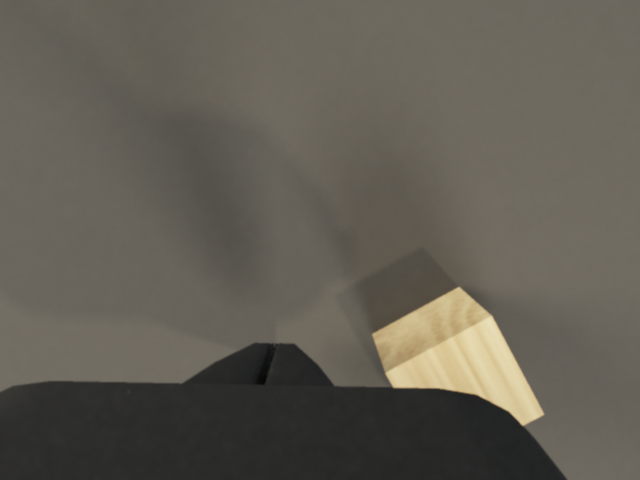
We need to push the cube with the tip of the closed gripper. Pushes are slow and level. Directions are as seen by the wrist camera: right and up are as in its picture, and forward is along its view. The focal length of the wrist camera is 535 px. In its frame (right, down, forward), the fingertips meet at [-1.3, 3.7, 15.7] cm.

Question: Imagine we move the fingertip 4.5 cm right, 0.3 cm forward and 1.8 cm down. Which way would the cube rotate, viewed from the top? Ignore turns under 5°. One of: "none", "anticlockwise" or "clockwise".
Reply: anticlockwise
